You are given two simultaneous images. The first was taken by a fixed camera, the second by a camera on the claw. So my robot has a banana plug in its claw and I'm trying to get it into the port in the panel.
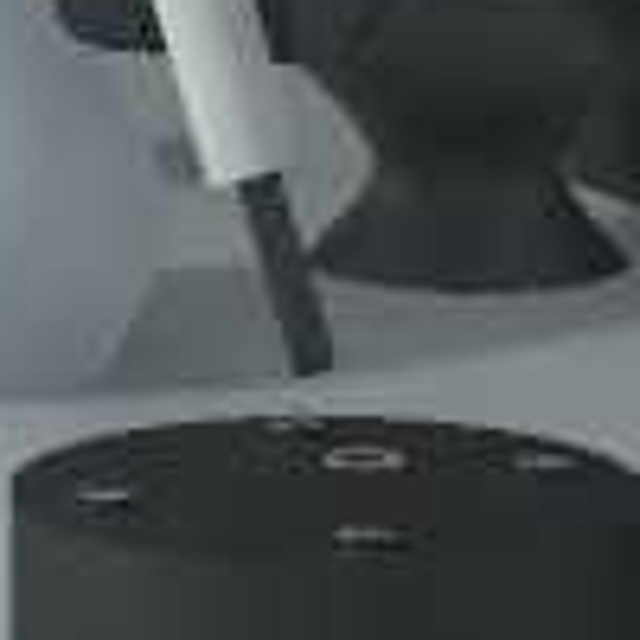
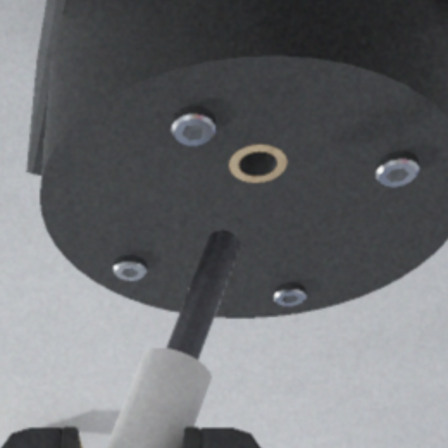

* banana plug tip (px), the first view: [316, 372]
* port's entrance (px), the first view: [364, 459]
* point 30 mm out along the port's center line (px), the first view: [366, 118]
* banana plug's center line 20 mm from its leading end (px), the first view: [248, 149]
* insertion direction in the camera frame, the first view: [-0.03, 0.94, 0.33]
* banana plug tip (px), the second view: [226, 237]
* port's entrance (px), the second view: [257, 164]
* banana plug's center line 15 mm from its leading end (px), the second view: [185, 344]
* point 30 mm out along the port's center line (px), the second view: [260, 397]
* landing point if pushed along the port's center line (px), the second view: [226, 180]
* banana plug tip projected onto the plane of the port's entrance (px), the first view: [316, 464]

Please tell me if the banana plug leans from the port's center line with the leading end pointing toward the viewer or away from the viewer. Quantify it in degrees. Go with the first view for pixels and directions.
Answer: toward, 5 deg

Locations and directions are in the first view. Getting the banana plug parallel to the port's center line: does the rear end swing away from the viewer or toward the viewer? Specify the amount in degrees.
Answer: toward, 5 deg

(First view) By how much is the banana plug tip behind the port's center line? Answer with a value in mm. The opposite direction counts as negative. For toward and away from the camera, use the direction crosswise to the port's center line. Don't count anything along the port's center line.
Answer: -2.1

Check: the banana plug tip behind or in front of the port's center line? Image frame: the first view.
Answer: in front

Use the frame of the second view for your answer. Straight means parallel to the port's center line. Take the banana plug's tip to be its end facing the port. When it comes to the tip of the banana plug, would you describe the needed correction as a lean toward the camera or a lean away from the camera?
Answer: Toward
